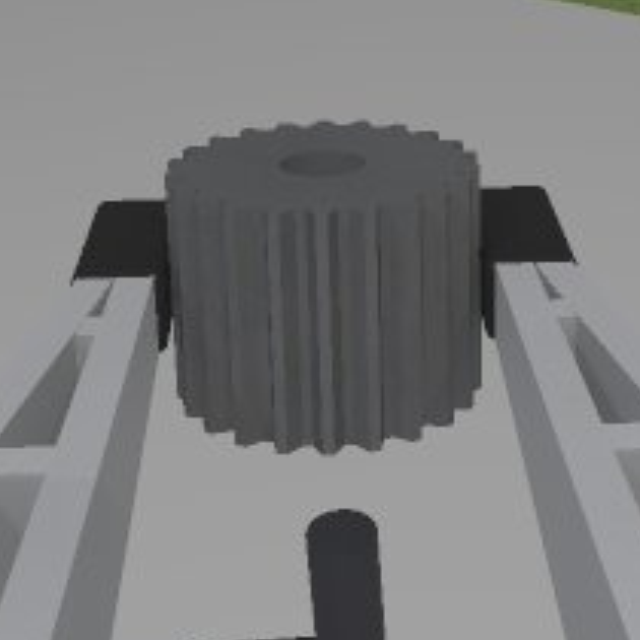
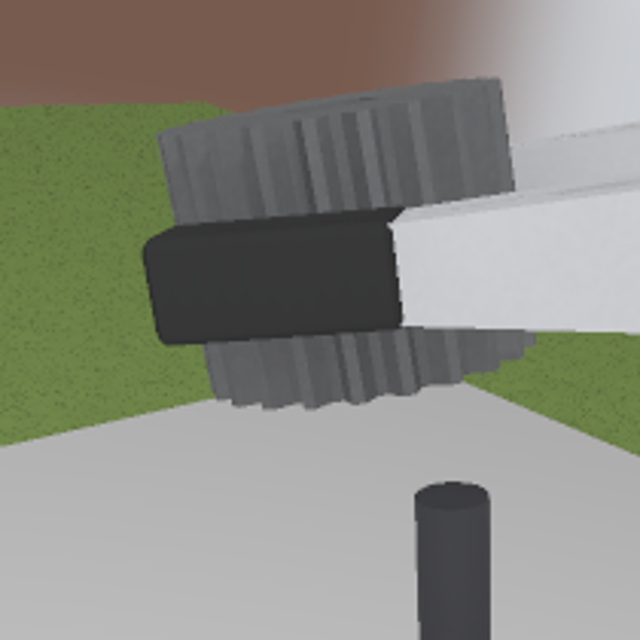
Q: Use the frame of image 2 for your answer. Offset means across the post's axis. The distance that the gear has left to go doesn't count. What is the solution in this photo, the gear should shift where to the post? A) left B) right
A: B
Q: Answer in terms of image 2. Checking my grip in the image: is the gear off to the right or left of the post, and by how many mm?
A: Left, 6.3 mm
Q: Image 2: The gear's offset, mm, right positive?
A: -6.3 mm
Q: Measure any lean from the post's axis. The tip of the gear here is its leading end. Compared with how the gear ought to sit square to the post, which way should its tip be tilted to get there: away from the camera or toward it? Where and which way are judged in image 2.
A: Away from the camera
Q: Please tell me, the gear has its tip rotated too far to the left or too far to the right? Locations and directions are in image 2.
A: Too far to the right.
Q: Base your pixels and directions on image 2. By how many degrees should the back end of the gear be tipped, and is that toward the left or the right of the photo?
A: 8°, toward the right.
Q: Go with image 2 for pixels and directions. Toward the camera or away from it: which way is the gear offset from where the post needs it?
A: Away
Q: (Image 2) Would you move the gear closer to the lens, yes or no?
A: Yes
